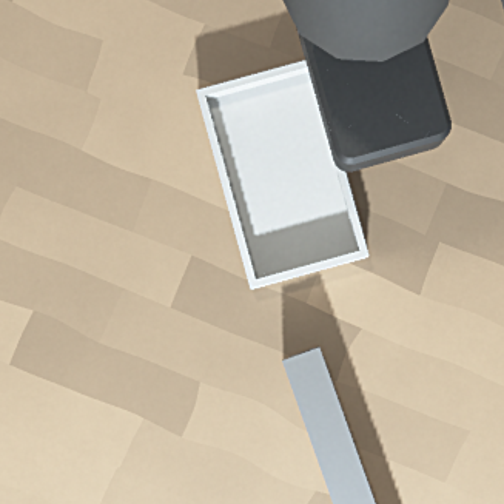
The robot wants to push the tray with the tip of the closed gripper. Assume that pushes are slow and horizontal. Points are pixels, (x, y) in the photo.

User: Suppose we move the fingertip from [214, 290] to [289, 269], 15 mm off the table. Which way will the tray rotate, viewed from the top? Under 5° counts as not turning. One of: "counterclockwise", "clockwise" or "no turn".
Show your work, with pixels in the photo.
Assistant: In the photo, it goes mostly right.
The center of mass is at [282, 175].
The push's line passes below the center of mass.
Pushing right, below the center of mass, turns it counterclockwise.
Answer: counterclockwise
